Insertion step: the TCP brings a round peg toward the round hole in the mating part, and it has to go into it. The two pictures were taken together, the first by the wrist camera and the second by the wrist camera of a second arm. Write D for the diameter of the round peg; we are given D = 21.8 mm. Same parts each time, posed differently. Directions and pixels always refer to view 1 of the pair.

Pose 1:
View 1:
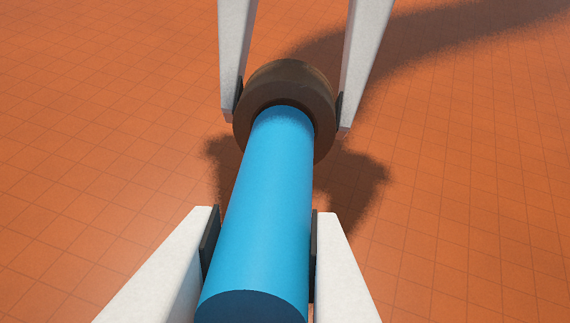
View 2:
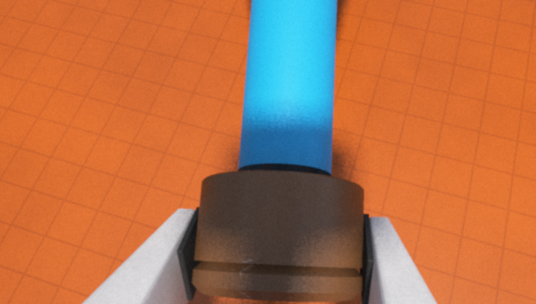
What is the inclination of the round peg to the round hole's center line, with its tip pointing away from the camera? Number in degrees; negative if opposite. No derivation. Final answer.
0

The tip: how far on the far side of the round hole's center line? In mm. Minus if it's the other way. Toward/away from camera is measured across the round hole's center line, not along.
0.0
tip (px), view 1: [283, 133]
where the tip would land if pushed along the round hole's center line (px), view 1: [283, 129]
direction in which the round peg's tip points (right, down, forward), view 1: [0.07, -0.54, 0.84]

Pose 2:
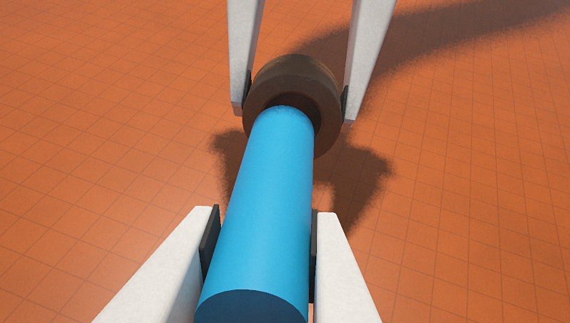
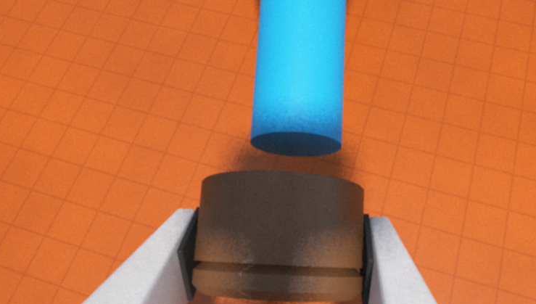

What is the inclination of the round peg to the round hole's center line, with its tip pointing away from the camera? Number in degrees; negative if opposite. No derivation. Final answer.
0
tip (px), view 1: [283, 134]
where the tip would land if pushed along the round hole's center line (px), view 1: [285, 121]
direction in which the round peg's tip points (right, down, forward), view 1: [0.07, -0.54, 0.84]

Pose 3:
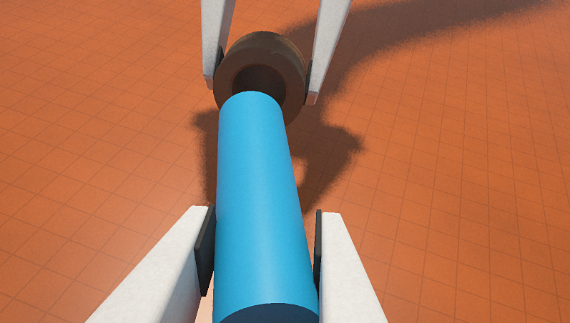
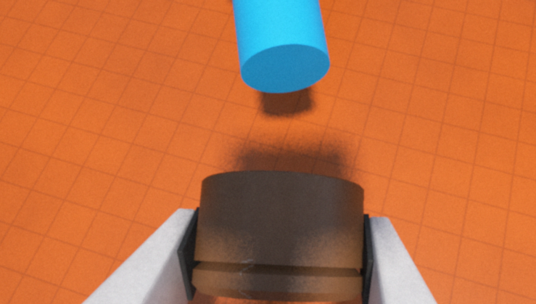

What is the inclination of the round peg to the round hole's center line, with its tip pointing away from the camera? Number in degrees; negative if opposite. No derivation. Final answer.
-2

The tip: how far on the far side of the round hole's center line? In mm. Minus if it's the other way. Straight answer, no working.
-2.2
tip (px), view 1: [251, 119]
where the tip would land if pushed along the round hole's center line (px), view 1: [261, 88]
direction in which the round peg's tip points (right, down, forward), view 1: [-0.11, -0.63, 0.77]

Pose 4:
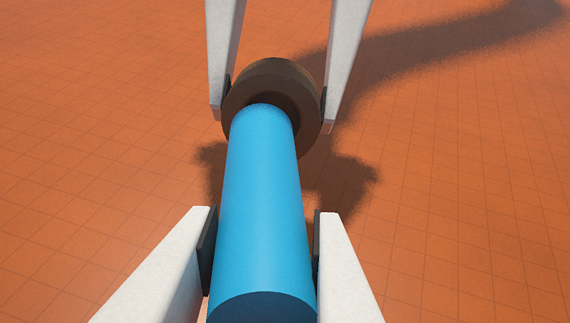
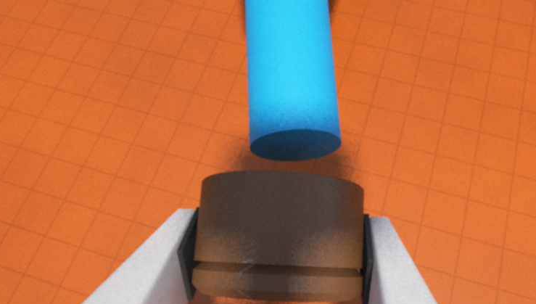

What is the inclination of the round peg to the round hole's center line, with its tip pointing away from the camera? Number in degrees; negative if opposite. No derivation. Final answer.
-4
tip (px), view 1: [261, 131]
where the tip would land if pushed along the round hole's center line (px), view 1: [264, 121]
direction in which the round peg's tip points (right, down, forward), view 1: [-0.06, -0.55, 0.83]

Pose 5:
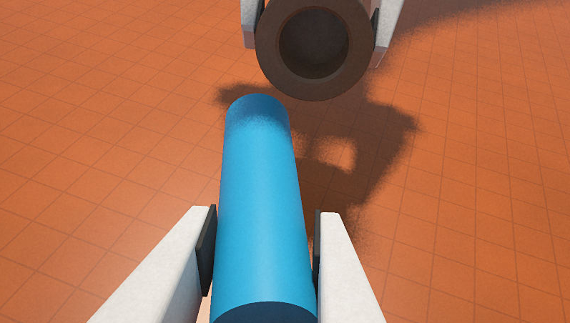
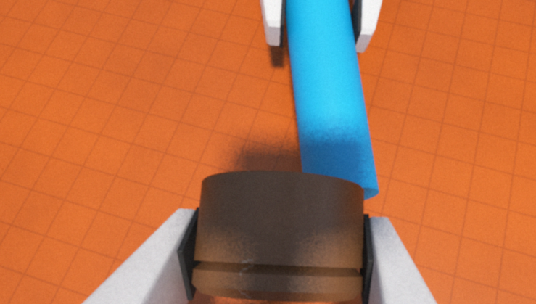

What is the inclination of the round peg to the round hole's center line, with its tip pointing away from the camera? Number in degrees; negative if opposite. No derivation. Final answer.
-4

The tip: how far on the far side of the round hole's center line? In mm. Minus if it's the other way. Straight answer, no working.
+28.5
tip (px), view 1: [257, 121]
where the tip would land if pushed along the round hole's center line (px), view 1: [258, 118]
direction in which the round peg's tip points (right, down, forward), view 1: [-0.08, -0.61, 0.78]

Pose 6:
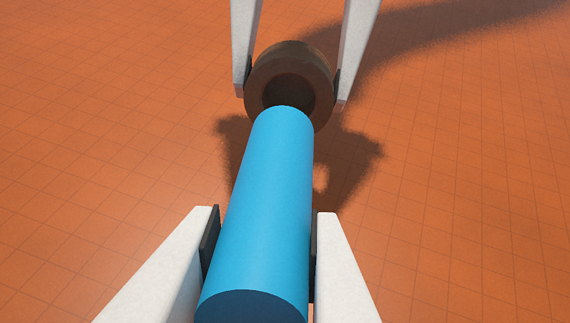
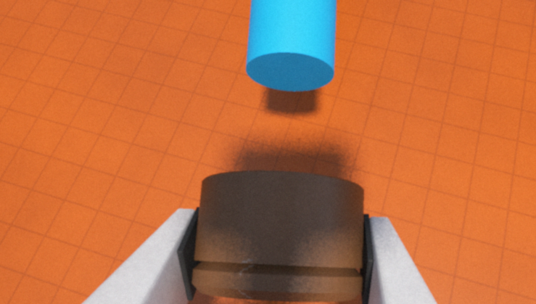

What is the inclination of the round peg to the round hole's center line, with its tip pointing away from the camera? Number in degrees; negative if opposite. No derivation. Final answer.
0

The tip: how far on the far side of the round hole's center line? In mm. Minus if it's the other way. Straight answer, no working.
0.0
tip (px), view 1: [283, 134]
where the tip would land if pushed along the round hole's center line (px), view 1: [288, 101]
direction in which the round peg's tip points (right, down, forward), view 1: [0.07, -0.54, 0.84]
